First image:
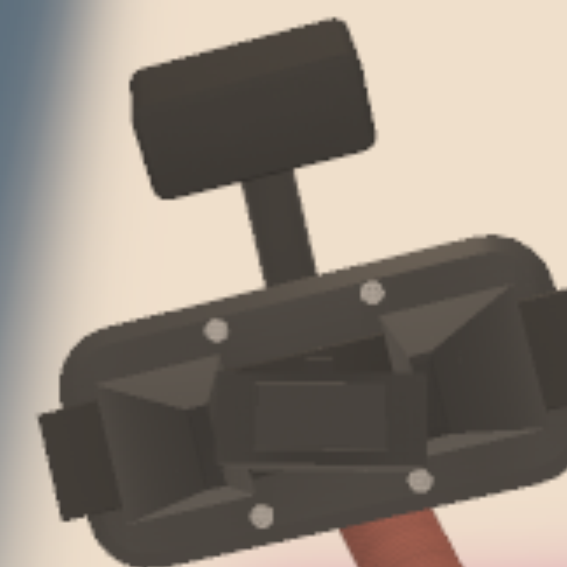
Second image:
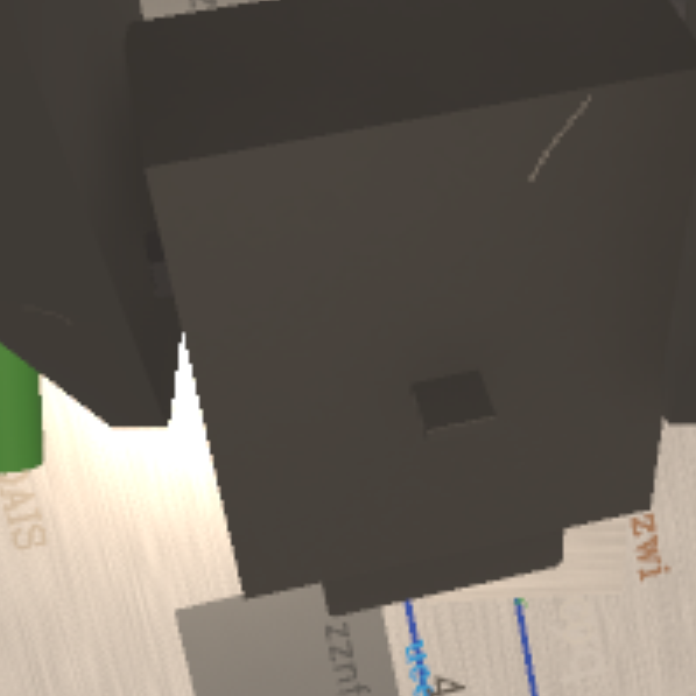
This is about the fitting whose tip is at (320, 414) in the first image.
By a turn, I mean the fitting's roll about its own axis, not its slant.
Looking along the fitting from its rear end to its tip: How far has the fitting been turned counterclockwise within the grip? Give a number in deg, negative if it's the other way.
+13.8
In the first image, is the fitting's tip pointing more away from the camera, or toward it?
Toward
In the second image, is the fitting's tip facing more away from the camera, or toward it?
Away
